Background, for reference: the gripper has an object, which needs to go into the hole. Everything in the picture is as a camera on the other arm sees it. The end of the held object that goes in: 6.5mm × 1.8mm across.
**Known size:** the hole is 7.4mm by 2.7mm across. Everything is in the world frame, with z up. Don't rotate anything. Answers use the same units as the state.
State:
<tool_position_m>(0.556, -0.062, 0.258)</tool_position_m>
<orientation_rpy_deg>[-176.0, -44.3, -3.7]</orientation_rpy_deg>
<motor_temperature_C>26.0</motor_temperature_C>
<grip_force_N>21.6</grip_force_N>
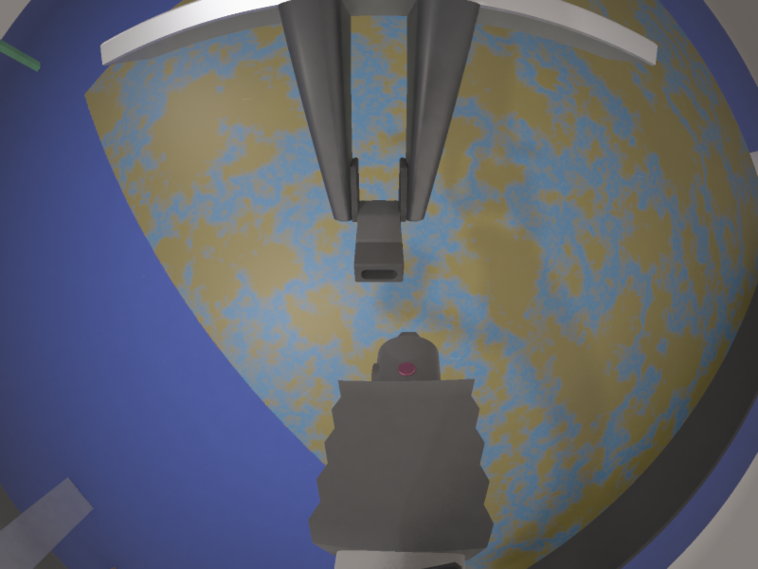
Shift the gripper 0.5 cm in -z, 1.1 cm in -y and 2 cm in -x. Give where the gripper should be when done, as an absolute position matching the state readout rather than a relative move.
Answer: (0.536, -0.073, 0.253)
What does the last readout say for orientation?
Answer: [-176.0, -44.3, -3.7]
